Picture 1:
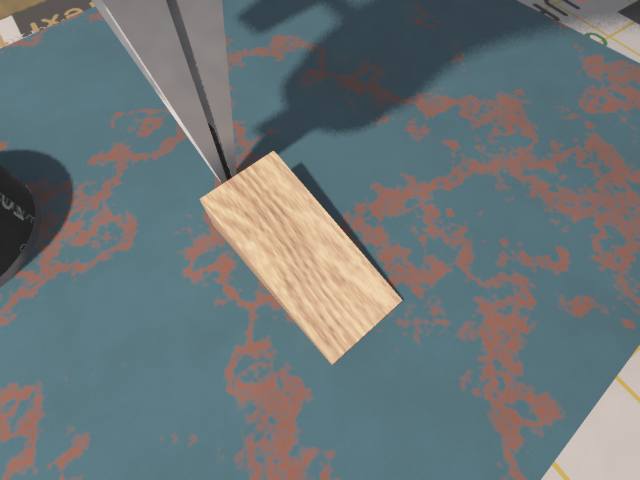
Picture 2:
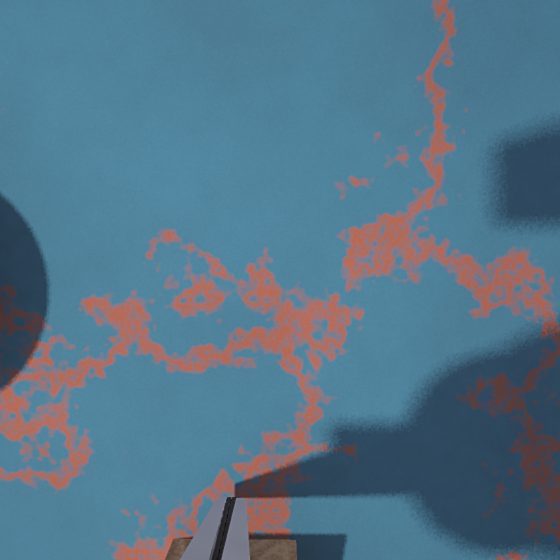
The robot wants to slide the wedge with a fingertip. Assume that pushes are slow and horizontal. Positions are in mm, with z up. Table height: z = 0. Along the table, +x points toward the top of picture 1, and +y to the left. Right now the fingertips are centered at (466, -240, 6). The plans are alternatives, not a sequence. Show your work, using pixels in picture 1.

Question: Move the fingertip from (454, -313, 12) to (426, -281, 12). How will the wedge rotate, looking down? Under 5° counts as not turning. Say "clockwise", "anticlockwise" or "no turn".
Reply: Center of mass: (285, 237)
Path: (364, 188) to (300, 236)
Looking along the push, its line passes 6 mm left of the center of mass.
Pushing on the left turns it clockwise.
Answer: clockwise

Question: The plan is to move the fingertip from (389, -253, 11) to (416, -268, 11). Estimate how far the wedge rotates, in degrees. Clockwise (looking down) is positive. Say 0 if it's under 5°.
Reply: Center of mass: (285, 237)
Path: (234, 312) to (271, 257)
Looking along the push, its line passes 1 mm right of the center of mass.
That leaves almost no lever to turn it.
Answer: 0

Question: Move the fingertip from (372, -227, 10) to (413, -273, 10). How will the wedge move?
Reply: Center of mass: (285, 237)
Path: (168, 352) to (283, 264)
Looking along the push, its line passes 11 mm right of the center of mass.
Pushing on the right turns it counterclockwise.
Answer: It slides, and turns counterclockwise by about 15° (seen from above).
